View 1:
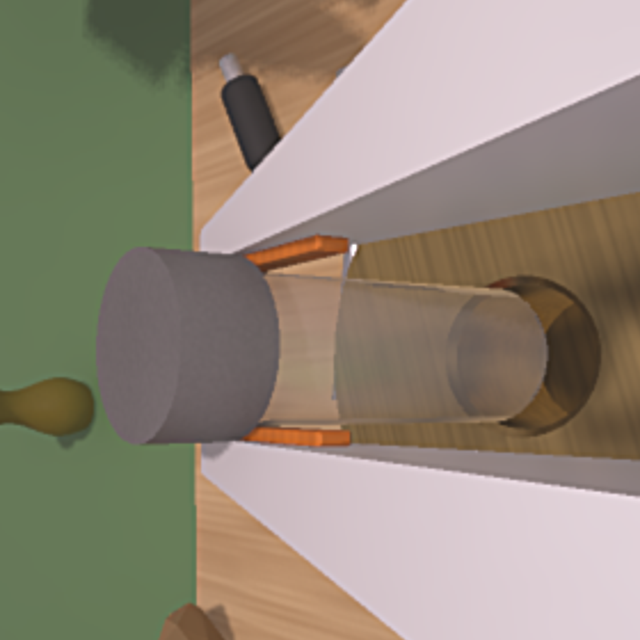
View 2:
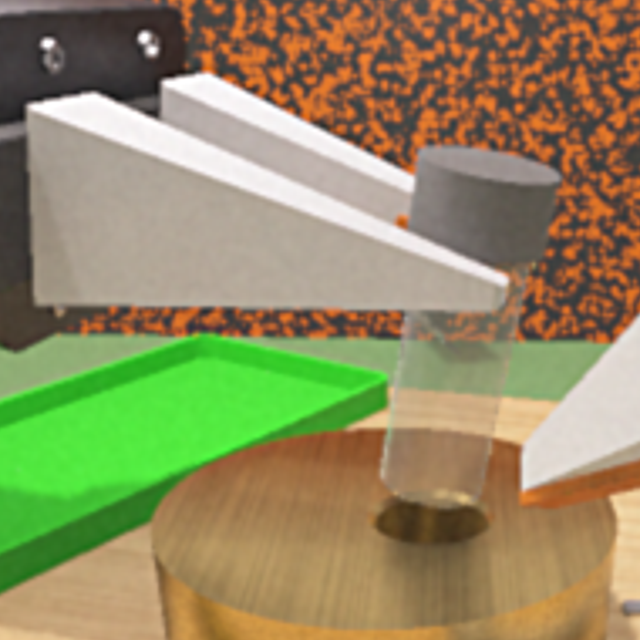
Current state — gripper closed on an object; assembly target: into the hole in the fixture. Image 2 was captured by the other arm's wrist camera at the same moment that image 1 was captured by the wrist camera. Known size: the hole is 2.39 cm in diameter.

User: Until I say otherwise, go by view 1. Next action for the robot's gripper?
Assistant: Tilt the object's tail end 9.9° toward the camera, pivoting on its tip. Then slide it straight in.
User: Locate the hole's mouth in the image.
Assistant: (516, 356)
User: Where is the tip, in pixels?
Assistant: (493, 355)
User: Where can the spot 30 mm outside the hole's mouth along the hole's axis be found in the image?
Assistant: (400, 352)
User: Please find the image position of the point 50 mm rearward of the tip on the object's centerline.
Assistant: (223, 348)
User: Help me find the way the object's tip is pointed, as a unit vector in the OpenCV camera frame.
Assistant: [0.91, 0.02, 0.41]
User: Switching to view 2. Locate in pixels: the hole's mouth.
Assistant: (431, 516)
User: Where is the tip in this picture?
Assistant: (430, 485)
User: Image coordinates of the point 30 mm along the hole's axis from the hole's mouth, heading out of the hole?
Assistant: (431, 377)
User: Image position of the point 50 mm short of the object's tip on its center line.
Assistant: (475, 241)
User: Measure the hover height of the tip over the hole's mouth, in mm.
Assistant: 7 mm
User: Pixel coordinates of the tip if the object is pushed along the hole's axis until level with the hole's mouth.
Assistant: (430, 515)
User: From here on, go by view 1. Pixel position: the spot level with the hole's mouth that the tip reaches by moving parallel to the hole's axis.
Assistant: (518, 356)
